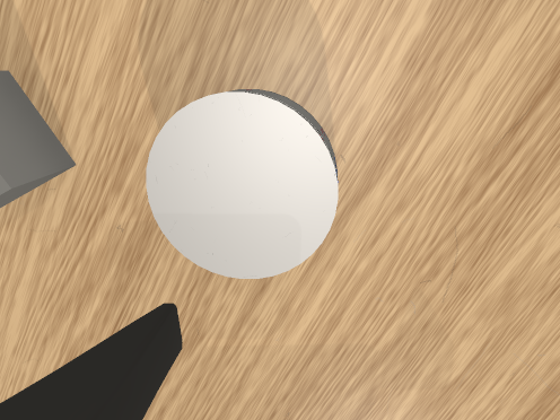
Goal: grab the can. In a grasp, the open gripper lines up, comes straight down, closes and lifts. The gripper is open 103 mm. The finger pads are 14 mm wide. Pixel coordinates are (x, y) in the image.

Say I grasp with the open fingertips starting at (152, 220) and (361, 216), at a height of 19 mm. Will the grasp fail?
No
